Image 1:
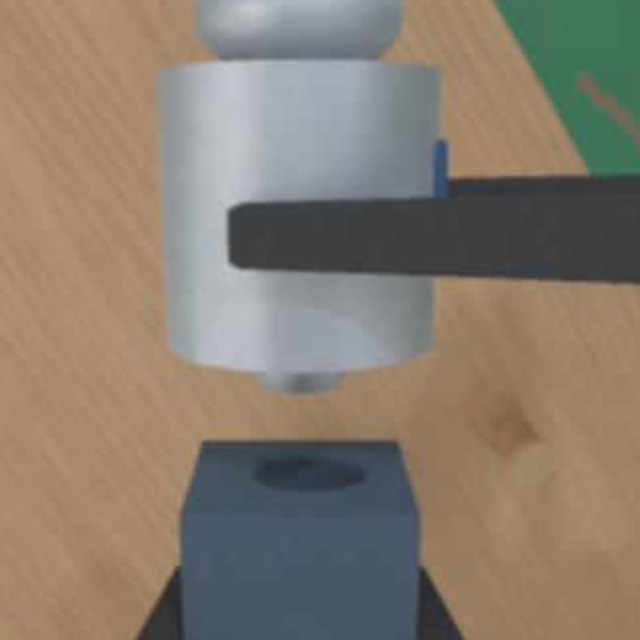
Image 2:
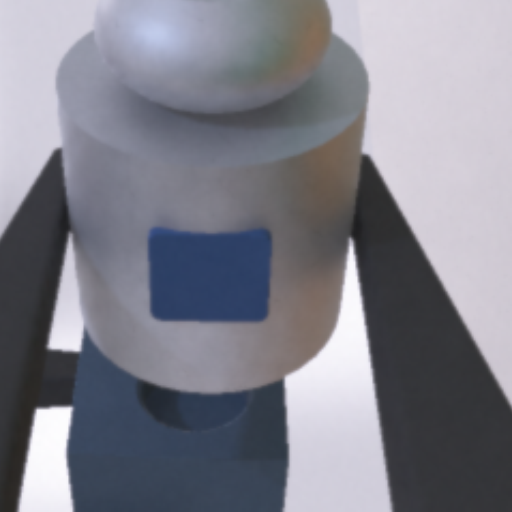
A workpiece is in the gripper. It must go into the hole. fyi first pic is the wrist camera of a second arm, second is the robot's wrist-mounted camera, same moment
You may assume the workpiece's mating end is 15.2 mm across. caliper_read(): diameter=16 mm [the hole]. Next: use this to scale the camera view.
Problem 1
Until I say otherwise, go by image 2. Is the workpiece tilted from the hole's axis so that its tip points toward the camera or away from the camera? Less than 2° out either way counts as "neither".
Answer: neither
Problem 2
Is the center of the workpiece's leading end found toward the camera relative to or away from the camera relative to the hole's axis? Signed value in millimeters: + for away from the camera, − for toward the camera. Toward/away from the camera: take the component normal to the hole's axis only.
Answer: 1.3
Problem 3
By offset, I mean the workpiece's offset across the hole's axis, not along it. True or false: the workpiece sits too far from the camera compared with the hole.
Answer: True
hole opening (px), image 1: (309, 469)
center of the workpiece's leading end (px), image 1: (300, 382)
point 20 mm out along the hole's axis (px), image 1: (310, 329)
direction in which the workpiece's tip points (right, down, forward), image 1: [0.01, 0.98, 0.20]
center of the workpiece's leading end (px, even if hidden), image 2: (210, 327)
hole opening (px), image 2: (195, 387)
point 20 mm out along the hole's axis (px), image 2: (195, 293)
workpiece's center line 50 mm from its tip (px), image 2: (213, 24)
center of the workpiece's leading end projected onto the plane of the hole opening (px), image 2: (209, 381)
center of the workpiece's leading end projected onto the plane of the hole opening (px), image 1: (300, 464)
